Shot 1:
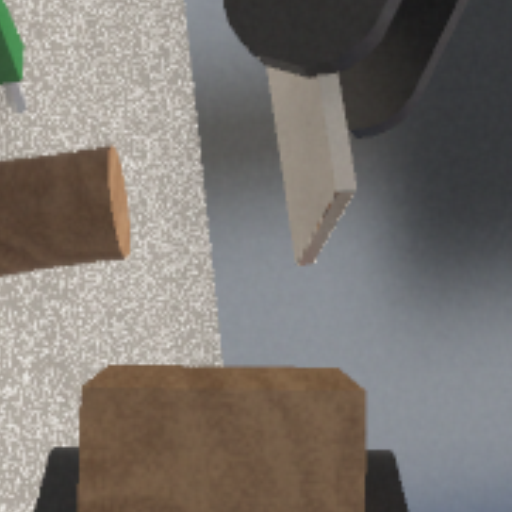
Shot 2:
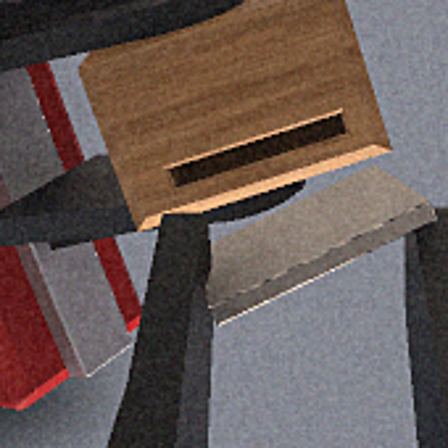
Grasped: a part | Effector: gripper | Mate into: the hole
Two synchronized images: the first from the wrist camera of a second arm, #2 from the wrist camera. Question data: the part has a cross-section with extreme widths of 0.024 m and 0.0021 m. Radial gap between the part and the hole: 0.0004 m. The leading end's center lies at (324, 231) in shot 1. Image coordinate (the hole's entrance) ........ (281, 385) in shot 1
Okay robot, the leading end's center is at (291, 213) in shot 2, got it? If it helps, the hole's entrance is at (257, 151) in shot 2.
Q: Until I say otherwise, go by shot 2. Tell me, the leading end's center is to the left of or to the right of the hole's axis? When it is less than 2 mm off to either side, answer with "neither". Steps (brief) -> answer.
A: Leading end at (291, 213), hole at (257, 151)
Gap along the axis ≈ 16.8 mm
Pushed straight in, it lands at (286, 175)
Its miss has a component of 26.7 px to the right
Scale that way ≈ 7.26 px/mm
Offset = 26.7 / 7.26 = 3.7 mm
=> Right

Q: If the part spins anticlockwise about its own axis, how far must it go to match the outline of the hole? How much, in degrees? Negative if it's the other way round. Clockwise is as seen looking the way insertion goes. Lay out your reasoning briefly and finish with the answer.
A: Across its leading end, its midline runs from (204, 255) to (377, 171)
Matched to the hole, that would run from (199, 245) to (381, 181)
So it's rolled about 7° anticlockwise
=> -7

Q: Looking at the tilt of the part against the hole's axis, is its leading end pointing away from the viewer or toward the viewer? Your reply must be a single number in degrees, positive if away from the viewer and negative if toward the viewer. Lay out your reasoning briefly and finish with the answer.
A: Leading end at (291, 213)
30 mm back along its center line: (321, 259)
If it were straight, that would be at (302, 306)
The difference has a component of 43.5 px toward the viewer
At about 9.3 px/mm, that's 43.5 / 9.3 = 4.7 mm
Its tail end leans asin(4.7 / 30) = 9° that way, so its leading end points away from the viewer
=> 9

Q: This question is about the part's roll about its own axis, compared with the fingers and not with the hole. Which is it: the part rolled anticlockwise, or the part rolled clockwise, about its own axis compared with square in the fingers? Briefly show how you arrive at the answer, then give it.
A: Across its leading end, its midline runs from (204, 255) to (377, 171)
Square in the fingers, that would run from (194, 217) to (386, 209)
So it's rolled about 24° anticlockwise
=> Anticlockwise

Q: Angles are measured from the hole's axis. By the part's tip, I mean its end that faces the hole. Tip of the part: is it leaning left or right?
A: Left.

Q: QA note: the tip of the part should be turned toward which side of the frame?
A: Right

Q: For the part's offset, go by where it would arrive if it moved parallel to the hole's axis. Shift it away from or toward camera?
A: Toward

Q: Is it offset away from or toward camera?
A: Away

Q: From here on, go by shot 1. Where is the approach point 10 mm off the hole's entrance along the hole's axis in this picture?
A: (282, 289)

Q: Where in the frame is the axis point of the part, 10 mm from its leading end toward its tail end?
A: (311, 146)

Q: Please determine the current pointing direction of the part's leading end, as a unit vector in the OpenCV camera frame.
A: [0.13, 0.97, -0.20]

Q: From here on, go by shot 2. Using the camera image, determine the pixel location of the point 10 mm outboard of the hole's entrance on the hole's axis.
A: (258, 171)

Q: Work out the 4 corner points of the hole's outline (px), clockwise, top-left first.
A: (168, 169), (341, 113), (347, 134), (176, 189)

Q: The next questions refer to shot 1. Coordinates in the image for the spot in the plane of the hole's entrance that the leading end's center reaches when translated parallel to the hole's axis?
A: (323, 388)

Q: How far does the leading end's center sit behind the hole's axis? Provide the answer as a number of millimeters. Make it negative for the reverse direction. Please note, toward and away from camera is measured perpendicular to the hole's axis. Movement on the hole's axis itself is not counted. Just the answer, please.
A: 3.0

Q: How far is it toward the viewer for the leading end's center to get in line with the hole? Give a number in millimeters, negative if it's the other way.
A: 3.0
